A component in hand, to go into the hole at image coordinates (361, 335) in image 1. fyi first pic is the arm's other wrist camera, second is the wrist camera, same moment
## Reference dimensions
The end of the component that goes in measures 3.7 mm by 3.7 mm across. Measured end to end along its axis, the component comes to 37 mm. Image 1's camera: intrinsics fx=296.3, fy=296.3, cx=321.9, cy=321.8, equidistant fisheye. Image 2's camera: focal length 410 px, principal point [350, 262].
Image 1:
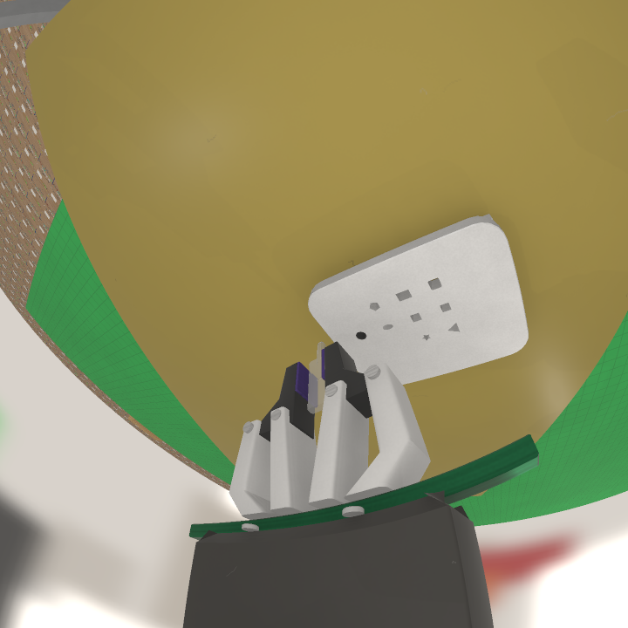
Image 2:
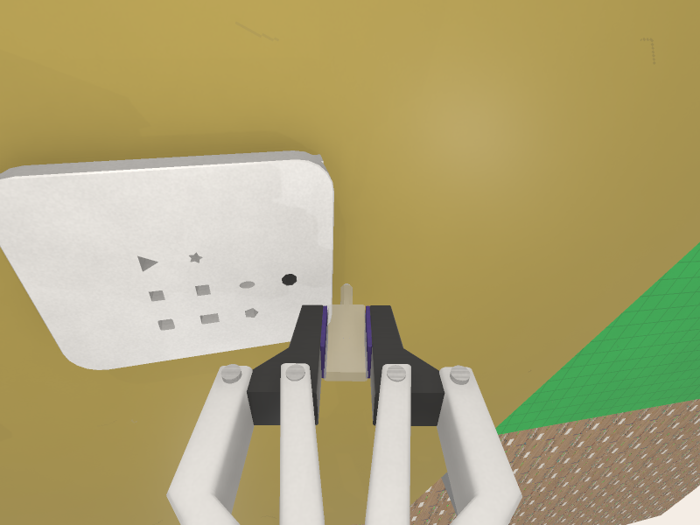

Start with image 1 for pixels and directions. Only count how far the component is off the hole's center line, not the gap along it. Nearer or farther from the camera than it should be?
farther
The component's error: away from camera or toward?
Away from the camera.
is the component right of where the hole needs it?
no
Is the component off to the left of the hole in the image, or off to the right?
It's off to the left.
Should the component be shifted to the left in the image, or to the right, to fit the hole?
It should be shifted to the right.
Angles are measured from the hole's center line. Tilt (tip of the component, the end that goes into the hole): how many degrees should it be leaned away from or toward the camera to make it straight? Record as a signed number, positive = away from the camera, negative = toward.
-8°
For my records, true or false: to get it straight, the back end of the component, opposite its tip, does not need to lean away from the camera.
False
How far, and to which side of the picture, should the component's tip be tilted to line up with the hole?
11° to the right
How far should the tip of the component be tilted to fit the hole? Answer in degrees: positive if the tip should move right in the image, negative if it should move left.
+11°
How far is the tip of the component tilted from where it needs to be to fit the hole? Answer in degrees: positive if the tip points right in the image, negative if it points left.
-11°
